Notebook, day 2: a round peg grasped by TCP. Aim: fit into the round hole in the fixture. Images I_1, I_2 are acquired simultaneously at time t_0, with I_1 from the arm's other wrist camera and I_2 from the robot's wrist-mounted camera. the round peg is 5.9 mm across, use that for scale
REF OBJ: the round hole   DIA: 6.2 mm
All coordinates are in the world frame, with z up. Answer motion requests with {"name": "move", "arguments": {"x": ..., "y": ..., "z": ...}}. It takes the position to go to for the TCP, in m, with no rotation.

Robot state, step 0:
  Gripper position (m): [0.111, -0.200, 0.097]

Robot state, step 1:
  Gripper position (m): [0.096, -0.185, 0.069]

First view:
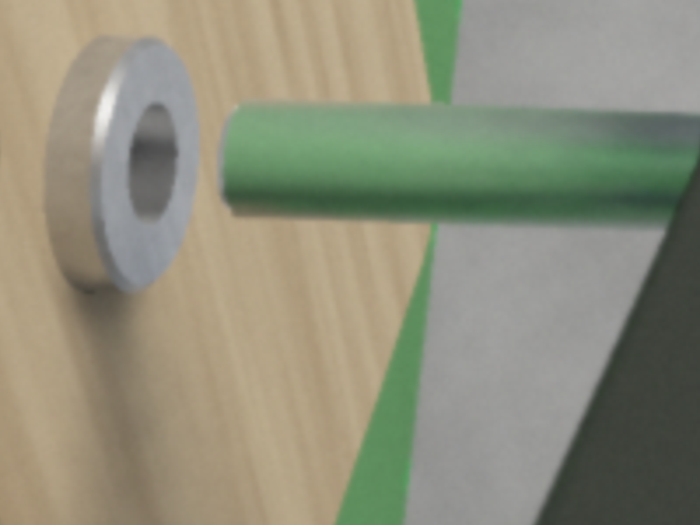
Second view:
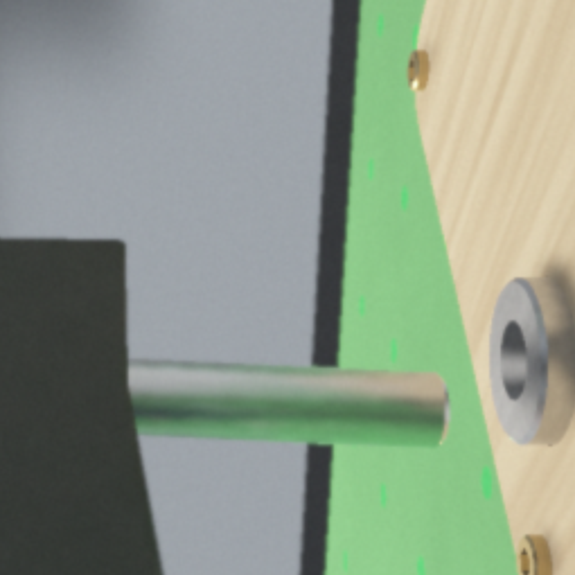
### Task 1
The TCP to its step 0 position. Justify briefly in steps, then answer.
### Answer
Now at [0.096, -0.185, 0.069]
Move by [0.015, -0.015, 0.028]
x: 0.096 + 0.015 = 0.111
y: -0.185 - 0.015 = -0.200
z: 0.069 + 0.028 = 0.097
Answer: {"name": "move", "arguments": {"x": 0.111, "y": -0.200, "z": 0.097}}
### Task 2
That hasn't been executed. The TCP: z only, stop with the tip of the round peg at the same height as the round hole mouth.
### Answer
{"name": "move", "arguments": {"x": 0.096, "y": -0.185, "z": 0.063}}
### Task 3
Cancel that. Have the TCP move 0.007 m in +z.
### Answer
{"name": "move", "arguments": {"x": 0.096, "y": -0.185, "z": 0.076}}
